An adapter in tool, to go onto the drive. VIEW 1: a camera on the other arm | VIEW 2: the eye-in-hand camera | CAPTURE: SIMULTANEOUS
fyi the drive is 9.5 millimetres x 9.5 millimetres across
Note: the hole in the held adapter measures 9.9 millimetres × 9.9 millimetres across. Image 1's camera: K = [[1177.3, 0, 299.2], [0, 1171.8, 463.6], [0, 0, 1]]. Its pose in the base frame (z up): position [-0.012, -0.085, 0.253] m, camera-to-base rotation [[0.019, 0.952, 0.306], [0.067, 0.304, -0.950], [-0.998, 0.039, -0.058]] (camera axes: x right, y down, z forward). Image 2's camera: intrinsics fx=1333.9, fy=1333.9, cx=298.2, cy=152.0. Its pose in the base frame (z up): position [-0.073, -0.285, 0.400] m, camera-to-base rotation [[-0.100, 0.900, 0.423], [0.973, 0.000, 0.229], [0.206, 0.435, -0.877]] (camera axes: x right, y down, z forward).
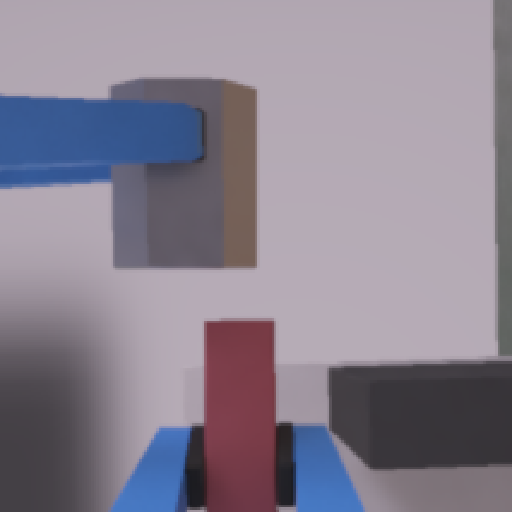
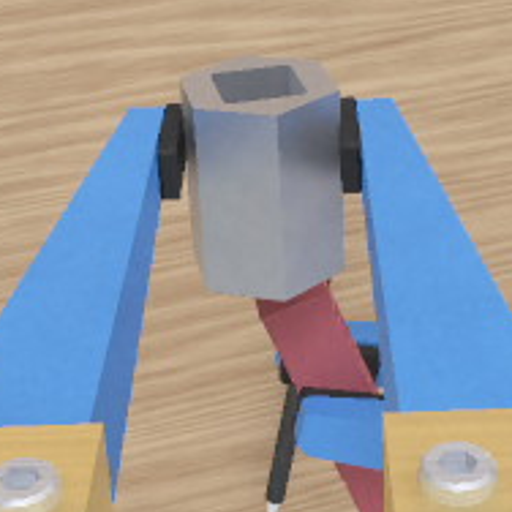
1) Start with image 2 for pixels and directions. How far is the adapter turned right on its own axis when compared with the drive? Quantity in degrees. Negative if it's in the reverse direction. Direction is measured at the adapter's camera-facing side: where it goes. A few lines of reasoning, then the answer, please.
Across its leading end, its midline runs from (199, 273) to (333, 253)
Matched to the drive, that would run from (199, 270) to (335, 255)
So it's rolled about 5° right
Final answer: 5
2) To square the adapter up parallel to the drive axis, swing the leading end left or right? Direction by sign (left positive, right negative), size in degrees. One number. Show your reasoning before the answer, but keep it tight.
Leading end at (267, 263)
20 mm back along its center line: (259, 117)
If it were straight, that would be at (203, 133)
The difference has a component of 57.4 px right
At about 8.37 px/mm, that's 57.4 / 8.37 = 6.9 mm
Its rear end leans asin(6.9 / 20) = 20° that way, so its leading end points left
Final answer: -20
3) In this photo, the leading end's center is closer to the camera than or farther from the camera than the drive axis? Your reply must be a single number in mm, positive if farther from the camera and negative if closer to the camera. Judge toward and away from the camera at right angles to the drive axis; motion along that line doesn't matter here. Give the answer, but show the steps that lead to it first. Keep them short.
Image 2: leading end at (267, 263), drive at (287, 286)
Image 1: leading end at (185, 268), drive at (240, 329)
Let g be the gap along the axis, d the offset away from image 2's camera, and s the offset to the right in image 2
s ≈ -1.0 mm
In image 2 it looks 3.7 mm out along the axis: 0.85 g + 0.53 d = 3.7
In image 1 it looks -7.5 mm across the axis (right is positive): 1.0 d + 0.06 s = -7.5
Solving: g = 9.0 mm, d = -7.4 mm
Final answer: -7.4
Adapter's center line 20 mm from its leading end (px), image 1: (183, 120)
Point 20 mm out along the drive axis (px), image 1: (238, 193)
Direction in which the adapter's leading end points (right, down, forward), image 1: [0.00, 0.98, 0.18]
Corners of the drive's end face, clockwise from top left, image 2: (250, 282), (314, 254), (326, 290), (260, 319)
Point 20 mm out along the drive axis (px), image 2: (229, 166)
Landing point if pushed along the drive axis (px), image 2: (294, 317)
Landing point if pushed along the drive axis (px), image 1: (186, 331)
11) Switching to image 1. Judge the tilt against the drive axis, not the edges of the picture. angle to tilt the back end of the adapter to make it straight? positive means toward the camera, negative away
-20°
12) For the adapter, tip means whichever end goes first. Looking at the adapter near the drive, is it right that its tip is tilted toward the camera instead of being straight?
No
